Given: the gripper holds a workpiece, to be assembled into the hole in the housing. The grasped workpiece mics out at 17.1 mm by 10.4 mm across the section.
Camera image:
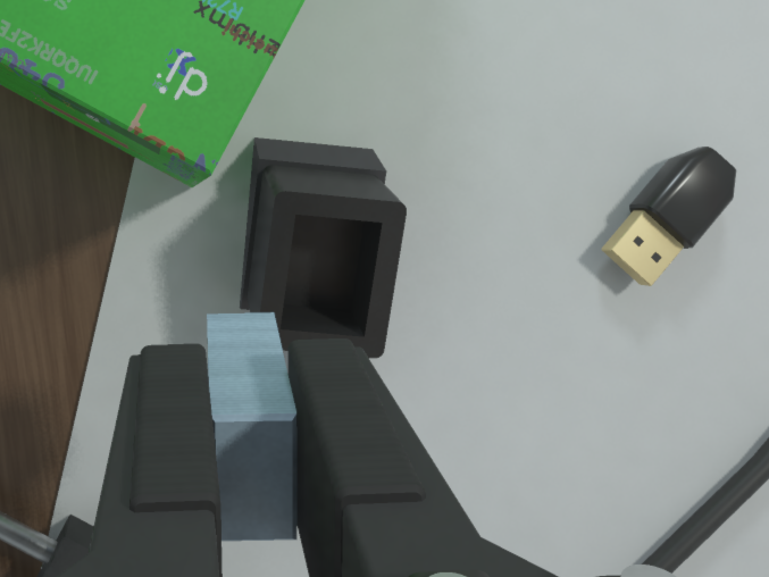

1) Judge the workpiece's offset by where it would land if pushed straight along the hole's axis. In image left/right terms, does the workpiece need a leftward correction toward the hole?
No
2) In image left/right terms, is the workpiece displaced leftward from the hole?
Yes
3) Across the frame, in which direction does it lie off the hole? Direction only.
left
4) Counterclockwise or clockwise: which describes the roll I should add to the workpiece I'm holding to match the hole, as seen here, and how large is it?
Clockwise, 7.5°.
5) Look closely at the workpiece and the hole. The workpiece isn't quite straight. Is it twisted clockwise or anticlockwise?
anticlockwise
